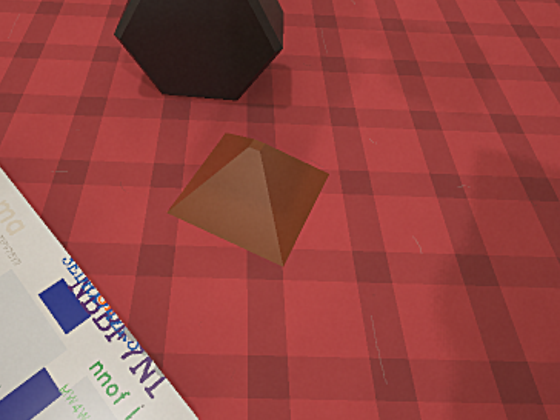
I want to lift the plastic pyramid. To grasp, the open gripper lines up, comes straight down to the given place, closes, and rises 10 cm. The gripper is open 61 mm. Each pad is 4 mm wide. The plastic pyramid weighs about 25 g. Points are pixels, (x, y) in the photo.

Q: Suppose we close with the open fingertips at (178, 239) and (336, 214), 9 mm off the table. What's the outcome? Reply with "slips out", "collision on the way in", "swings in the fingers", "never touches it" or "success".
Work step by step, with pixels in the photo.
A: Way in: clear.
The fingers overlap it by 4 mm from their tips.
They meet a corner or a slope.
That's too steep for friction to hold.
Answer: slips out
